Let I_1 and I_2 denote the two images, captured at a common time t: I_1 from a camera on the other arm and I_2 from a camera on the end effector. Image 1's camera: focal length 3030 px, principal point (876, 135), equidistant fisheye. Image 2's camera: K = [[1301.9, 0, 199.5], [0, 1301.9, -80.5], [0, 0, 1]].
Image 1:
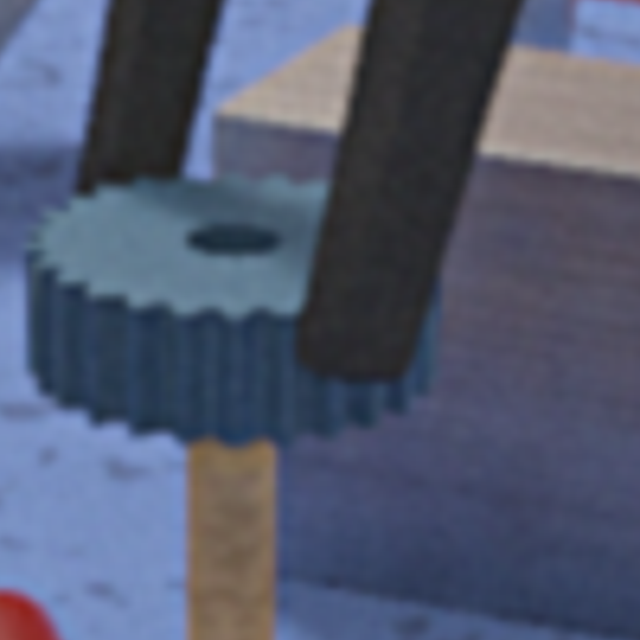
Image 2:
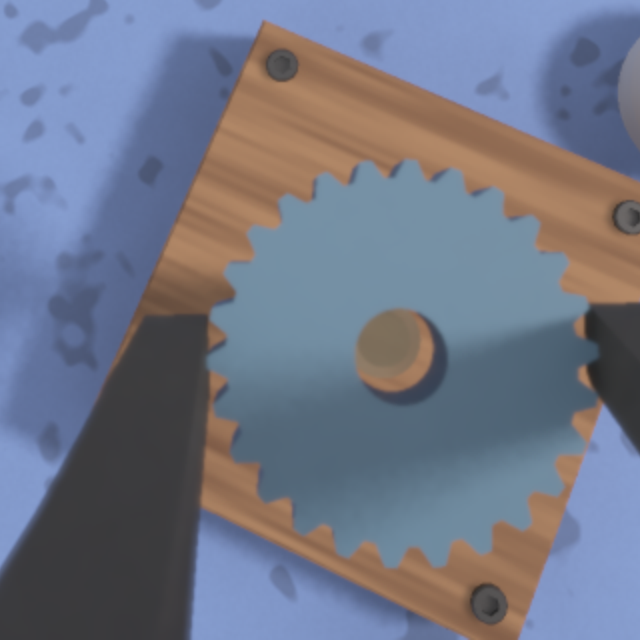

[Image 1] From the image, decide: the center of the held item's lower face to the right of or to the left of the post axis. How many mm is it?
Right, 0.1 mm
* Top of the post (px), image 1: (230, 441)
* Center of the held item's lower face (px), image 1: (232, 366)
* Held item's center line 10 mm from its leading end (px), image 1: (233, 256)
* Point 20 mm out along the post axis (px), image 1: (232, 221)
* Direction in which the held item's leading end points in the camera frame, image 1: [-0.08, 0.95, 0.29]
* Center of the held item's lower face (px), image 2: (390, 346)
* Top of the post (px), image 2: (383, 339)
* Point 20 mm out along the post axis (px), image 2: (402, 356)
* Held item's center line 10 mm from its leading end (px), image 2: (399, 355)
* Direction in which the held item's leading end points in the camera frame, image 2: [0.05, 0.24, 0.97]
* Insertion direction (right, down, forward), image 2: [0.05, 0.24, 0.97]
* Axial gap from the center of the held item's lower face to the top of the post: 6.9 mm
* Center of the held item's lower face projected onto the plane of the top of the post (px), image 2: (384, 340)
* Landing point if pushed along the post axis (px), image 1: (232, 440)

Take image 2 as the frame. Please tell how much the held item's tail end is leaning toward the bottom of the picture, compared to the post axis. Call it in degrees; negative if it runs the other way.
0
